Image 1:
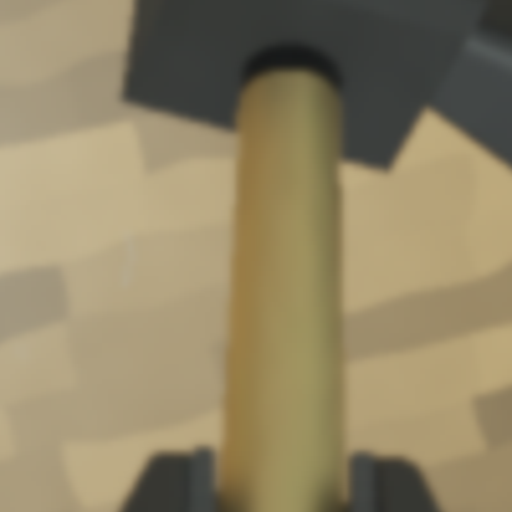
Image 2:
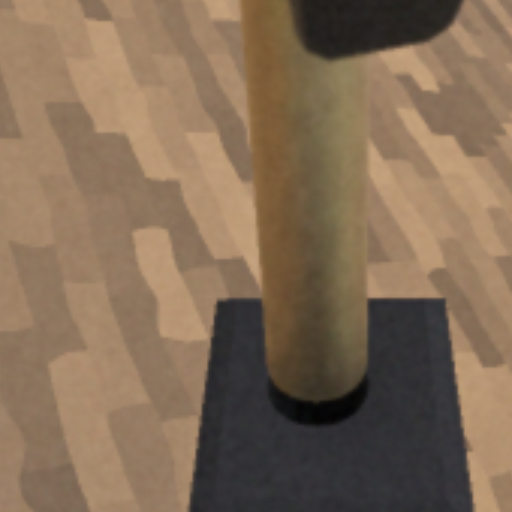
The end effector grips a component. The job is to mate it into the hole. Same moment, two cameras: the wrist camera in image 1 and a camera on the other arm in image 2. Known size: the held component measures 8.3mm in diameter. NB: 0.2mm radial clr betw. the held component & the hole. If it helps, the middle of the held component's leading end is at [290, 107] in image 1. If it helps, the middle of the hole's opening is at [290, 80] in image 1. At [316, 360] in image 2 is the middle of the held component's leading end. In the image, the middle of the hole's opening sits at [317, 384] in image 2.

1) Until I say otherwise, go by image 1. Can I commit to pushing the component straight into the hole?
Yes. It's lined up and straight, so guide it straight in.
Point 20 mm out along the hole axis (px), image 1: [286, 281]
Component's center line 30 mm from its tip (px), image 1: [283, 443]
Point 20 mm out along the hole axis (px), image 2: [311, 202]
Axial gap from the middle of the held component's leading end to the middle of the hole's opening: 0.3 cm
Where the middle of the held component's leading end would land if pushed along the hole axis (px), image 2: [317, 384]
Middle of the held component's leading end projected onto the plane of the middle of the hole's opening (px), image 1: [290, 80]

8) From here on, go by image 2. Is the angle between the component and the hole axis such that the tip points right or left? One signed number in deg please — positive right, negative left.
0.0
